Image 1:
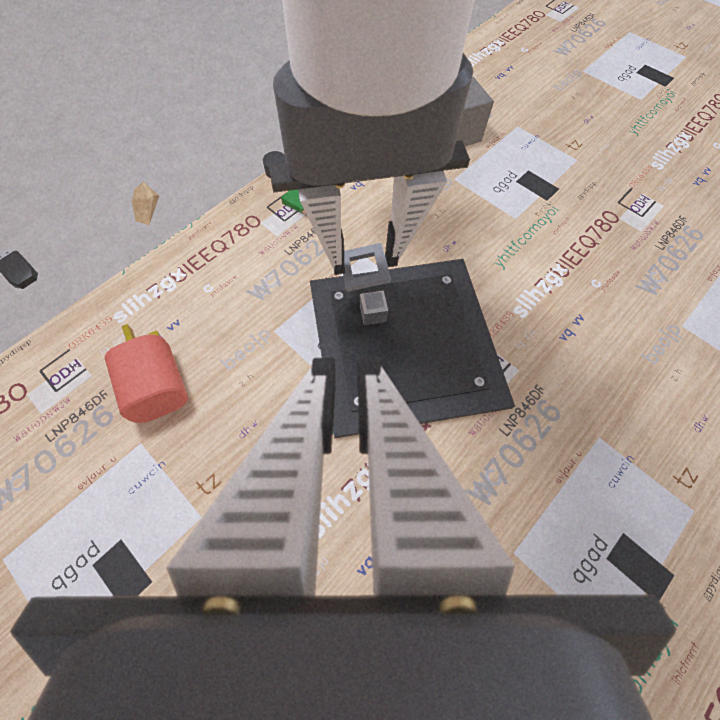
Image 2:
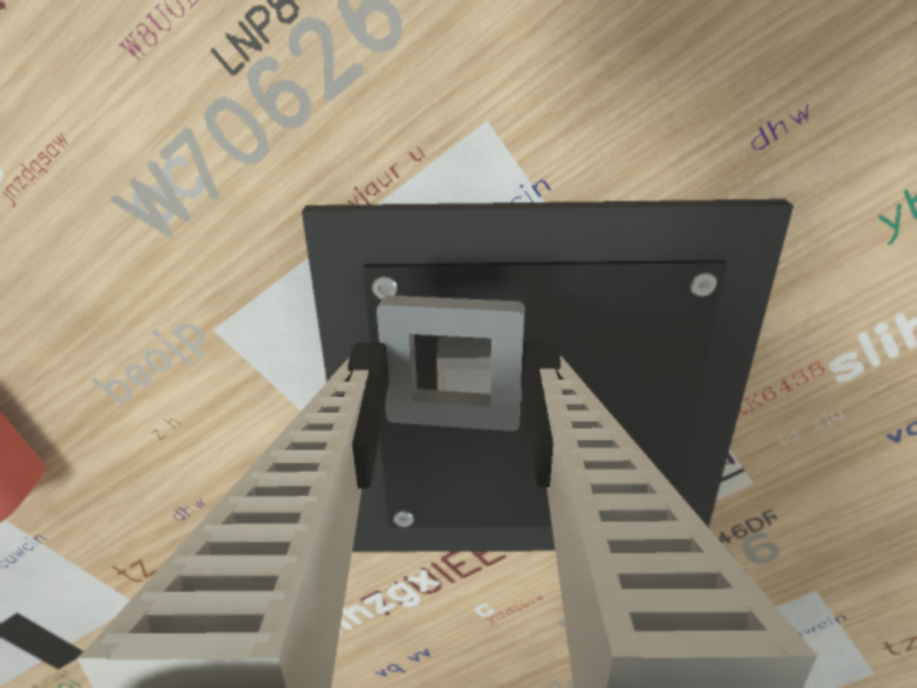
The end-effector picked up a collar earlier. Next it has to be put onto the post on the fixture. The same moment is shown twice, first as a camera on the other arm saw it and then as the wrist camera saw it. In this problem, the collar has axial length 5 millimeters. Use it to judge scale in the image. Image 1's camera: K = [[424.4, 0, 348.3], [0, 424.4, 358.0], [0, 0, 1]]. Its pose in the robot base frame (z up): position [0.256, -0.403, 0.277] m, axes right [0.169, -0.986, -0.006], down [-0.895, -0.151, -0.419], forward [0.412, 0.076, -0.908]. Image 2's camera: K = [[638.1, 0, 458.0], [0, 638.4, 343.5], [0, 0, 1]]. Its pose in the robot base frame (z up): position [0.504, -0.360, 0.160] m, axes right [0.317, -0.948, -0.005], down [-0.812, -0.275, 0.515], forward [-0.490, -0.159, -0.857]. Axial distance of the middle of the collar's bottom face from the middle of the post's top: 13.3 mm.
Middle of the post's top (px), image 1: [374, 300]
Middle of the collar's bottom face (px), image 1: [364, 269]
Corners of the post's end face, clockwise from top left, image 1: [363, 294], [381, 291], [385, 307], [366, 309]
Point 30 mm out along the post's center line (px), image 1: [376, 274]
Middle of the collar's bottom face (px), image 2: [453, 359]
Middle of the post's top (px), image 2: [470, 390]
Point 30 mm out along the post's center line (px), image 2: [472, 471]
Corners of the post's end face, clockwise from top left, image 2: [444, 369], [496, 368], [495, 410], [446, 410]
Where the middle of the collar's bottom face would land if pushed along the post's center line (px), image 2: [454, 329]
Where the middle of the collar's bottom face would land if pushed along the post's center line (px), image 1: [364, 280]
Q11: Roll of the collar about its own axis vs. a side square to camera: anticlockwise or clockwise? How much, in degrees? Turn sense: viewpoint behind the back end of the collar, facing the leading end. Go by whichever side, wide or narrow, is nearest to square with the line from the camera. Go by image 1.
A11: 3° anticlockwise
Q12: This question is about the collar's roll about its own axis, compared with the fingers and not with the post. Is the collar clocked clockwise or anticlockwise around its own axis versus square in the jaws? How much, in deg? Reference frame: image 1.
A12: 0°
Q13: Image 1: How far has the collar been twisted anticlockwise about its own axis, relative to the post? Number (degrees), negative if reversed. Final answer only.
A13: 0
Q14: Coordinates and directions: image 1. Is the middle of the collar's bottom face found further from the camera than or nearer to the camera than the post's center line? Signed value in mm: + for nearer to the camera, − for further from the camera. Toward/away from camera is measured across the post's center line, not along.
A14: -16.3
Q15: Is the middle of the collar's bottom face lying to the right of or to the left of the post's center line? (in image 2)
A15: Left
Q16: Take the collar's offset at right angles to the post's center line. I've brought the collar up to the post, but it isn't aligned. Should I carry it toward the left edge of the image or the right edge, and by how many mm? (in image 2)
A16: The right edge, 4.0 mm
